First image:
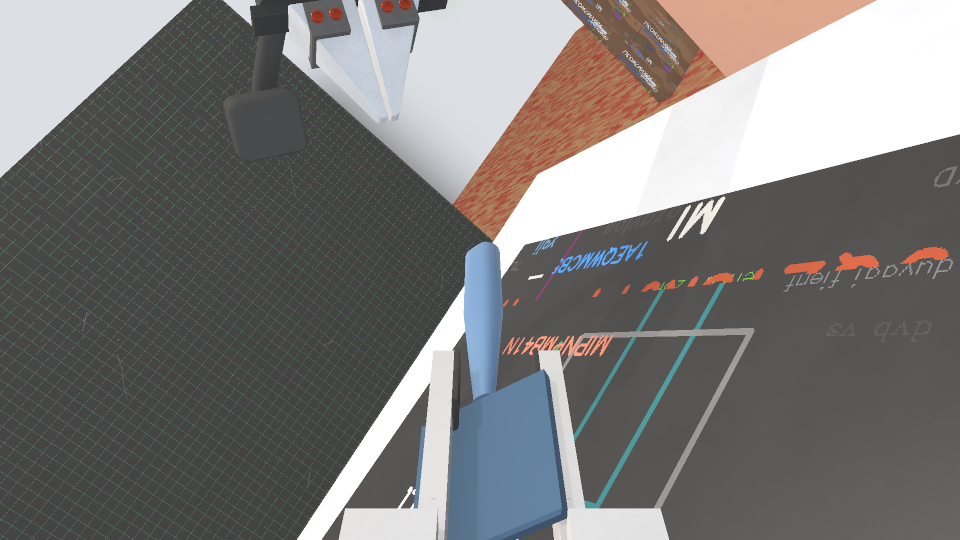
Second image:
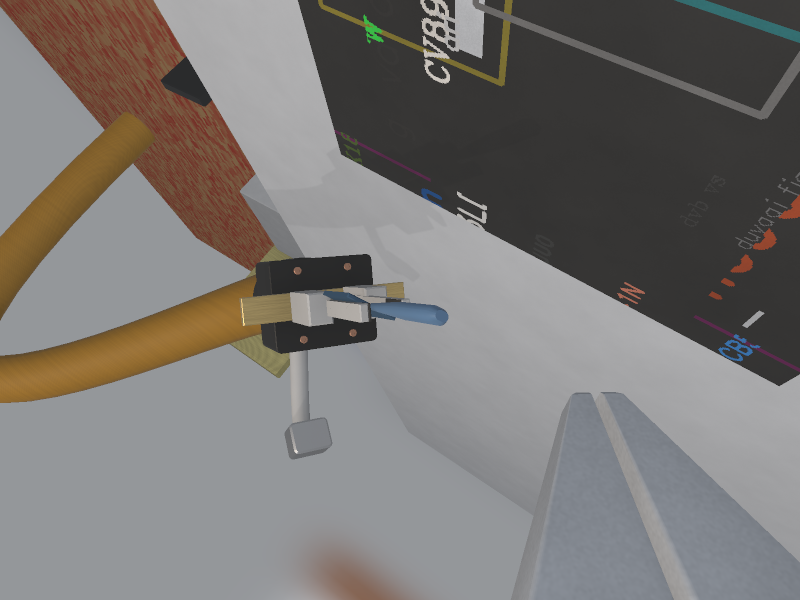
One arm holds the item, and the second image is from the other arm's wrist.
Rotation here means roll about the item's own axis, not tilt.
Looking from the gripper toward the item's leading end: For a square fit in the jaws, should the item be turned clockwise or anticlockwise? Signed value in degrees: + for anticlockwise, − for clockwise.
-30

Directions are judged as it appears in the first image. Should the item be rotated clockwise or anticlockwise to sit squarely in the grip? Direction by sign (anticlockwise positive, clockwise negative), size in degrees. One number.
-30

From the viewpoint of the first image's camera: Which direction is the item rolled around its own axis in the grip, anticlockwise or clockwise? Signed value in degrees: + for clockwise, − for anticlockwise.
-30

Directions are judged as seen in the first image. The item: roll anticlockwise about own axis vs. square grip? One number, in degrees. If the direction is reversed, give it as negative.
30
